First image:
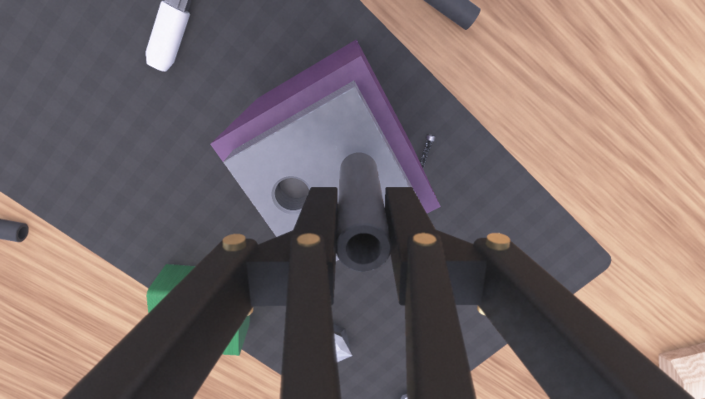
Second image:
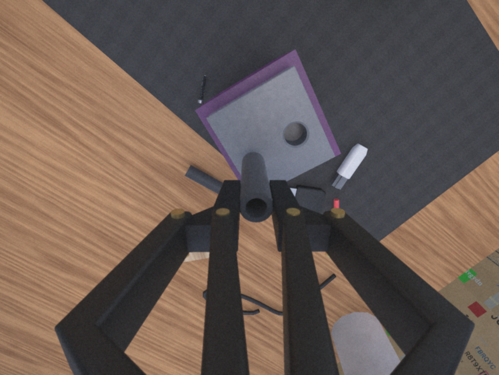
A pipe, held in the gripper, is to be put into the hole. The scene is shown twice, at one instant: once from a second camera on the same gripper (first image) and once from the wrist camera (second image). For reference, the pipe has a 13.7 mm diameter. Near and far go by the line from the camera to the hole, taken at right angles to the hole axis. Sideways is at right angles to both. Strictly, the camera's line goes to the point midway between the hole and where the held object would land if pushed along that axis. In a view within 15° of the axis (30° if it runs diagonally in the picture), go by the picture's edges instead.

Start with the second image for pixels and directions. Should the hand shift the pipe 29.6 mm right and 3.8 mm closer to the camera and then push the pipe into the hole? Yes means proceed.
Yes. It's already straight, so go ahead.
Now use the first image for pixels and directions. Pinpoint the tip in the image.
(358, 170)
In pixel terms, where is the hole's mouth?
(292, 195)
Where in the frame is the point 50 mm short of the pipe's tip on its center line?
(362, 235)
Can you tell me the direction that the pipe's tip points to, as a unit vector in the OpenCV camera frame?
[-0.01, -0.40, 0.92]
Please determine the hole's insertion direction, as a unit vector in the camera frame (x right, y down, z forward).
[-0.01, -0.40, 0.92]
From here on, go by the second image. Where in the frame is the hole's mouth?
(295, 134)
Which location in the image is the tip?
(253, 163)
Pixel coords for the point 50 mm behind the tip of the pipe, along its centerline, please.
(255, 200)
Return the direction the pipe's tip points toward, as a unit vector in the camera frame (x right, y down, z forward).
[-0.01, -0.40, 0.92]
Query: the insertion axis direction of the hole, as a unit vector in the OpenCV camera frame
[-0.01, -0.40, 0.92]
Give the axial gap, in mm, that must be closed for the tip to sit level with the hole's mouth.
10.9 mm
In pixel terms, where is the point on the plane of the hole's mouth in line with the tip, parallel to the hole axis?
(252, 157)
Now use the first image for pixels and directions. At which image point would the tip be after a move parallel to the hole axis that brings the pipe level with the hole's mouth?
(358, 161)
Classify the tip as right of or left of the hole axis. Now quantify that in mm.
Right, 23.6 mm
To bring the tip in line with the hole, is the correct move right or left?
Left
